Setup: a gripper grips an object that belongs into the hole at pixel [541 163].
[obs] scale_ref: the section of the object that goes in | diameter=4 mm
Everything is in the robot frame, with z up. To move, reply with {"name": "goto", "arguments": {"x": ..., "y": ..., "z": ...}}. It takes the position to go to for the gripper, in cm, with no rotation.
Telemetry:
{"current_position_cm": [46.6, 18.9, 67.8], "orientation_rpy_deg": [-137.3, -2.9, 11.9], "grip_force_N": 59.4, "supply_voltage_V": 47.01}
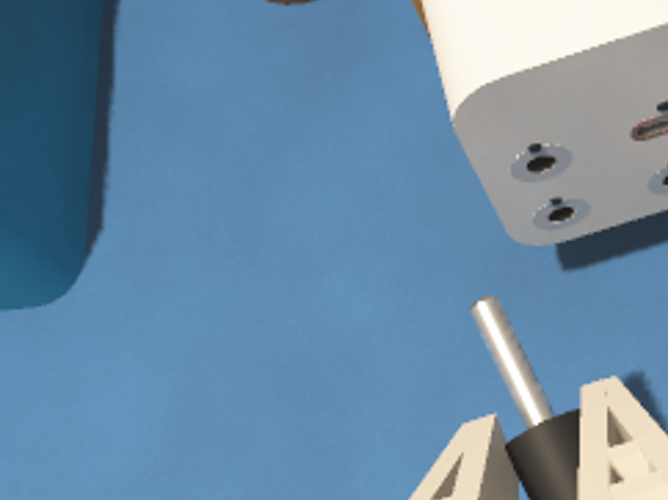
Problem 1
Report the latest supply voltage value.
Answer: 47.01 V
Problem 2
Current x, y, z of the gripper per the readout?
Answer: [46.6, 18.9, 67.8]
